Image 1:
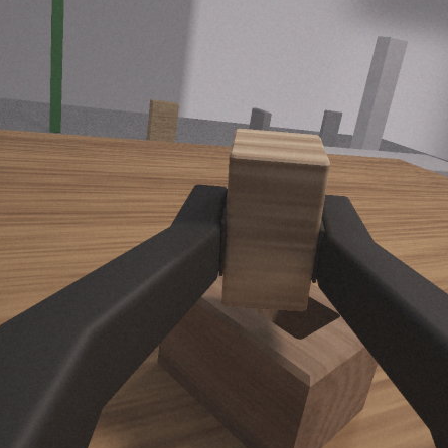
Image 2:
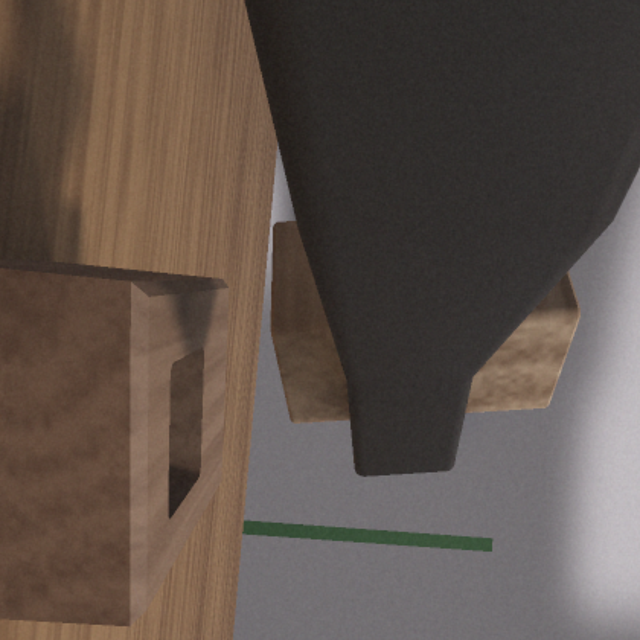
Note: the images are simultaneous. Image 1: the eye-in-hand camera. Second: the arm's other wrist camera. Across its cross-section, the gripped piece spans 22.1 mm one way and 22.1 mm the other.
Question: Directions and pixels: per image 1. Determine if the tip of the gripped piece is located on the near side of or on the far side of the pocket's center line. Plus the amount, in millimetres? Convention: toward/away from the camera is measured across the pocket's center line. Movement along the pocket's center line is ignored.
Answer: 13.6 mm to the near side
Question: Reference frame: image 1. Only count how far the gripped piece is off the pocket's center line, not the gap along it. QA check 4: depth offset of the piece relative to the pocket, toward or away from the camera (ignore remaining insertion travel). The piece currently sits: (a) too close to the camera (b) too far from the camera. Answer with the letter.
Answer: a
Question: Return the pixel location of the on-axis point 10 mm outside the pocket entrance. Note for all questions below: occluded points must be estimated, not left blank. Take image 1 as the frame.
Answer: [299, 281]
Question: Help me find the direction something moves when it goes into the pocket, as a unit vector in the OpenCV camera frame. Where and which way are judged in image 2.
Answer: [-0.99, -0.08, -0.08]
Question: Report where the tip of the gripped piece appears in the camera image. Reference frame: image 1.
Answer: [264, 284]
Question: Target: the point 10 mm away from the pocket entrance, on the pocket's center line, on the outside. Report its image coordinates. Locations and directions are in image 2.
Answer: [252, 432]
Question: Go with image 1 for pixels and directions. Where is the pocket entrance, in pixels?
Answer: [293, 309]
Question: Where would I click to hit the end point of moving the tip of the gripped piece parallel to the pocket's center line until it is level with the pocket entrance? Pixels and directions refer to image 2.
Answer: [191, 317]
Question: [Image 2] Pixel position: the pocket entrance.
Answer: [187, 427]
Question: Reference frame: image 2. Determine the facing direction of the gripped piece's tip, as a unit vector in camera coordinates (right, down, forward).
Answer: [-1.00, 0.06, -0.03]
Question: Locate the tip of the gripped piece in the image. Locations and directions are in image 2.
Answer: [282, 326]
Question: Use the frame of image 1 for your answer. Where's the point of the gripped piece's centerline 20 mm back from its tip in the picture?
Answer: [270, 221]
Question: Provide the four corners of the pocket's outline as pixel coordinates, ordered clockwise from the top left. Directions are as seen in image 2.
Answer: [170, 363], [204, 346], [200, 475], [167, 522]
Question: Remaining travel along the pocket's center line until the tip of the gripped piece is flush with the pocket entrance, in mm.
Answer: 13.6 mm
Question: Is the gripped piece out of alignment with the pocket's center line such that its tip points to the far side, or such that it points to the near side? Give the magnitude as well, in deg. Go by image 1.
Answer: 7.9 deg to the far side
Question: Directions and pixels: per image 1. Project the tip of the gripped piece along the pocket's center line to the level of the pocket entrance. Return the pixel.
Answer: [255, 325]
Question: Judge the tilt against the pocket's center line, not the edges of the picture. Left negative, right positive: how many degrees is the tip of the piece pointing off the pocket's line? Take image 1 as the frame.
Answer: 4.2°
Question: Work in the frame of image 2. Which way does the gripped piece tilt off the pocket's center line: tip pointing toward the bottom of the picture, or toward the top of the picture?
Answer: Down
